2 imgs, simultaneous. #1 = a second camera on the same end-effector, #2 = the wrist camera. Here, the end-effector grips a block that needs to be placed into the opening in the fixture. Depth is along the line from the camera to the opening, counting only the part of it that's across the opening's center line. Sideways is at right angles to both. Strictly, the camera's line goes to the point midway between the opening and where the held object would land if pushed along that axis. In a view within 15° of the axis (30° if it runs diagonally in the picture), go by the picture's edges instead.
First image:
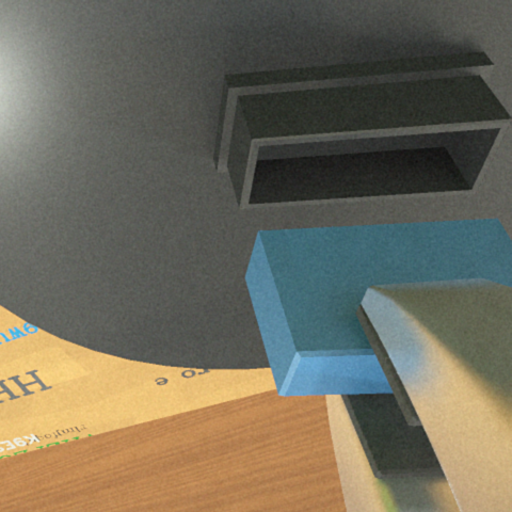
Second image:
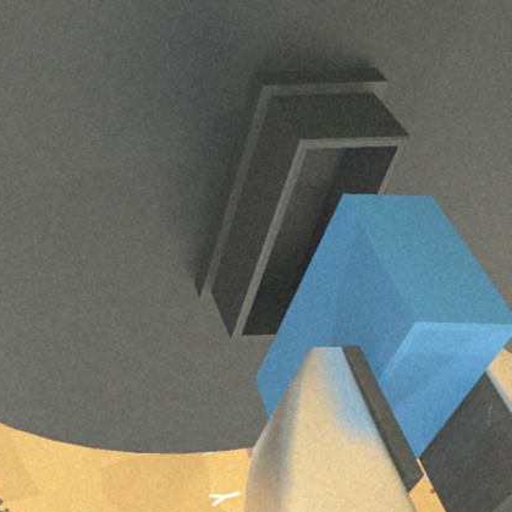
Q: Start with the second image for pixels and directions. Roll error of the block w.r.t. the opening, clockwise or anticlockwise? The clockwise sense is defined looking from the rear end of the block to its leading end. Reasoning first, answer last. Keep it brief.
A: Across its leading end, its midline runs from (297, 293) to (367, 295)
Matched to the opening, that would run from (297, 294) to (368, 294)
So it's rolled about 2° clockwise
Final answer: Clockwise
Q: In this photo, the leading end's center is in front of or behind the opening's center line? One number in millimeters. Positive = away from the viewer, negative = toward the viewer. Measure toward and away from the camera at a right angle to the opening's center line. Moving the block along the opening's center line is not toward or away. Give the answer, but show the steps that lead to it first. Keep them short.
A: The second image: leading end at (332, 294), opening at (311, 250)
The first image: leading end at (363, 246), opening at (367, 168)
Let g be the gap along the axis, d the offset away from the second image's camera, and s the offset to the right in the second image
s ≈ -0.7 mm
In the second image it looks 8.2 mm out along the axis: 0.71 g + 0.71 d = 8.2
In the first image it looks -6.1 mm across the axis (right is positive): 0.99 d - 0.11 s = -6.1
Solving: g = 17.8 mm, d = -6.2 mm
Final answer: -6.2
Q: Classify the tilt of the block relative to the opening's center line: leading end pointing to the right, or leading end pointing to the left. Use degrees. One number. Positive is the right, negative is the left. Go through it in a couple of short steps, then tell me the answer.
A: Leading end at (332, 294)
10 mm back along its center line: (352, 336)
If it were straight, that would be at (356, 335)
The difference has a component of 3.4 px to the left
At about 6.97 px/mm, that's 3.4 / 6.97 = 0.5 mm
Its rear end leans asin(0.5 / 10) = 3° that way, so its leading end points to the right
Final answer: 3
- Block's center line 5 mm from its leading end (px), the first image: (372, 265)
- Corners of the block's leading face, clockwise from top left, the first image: (260, 230), (490, 218), (463, 262), (248, 272)
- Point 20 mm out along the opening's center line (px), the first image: (399, 236)
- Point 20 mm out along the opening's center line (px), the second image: (353, 322)
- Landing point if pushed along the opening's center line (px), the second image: (296, 231)
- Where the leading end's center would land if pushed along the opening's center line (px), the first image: (338, 186)
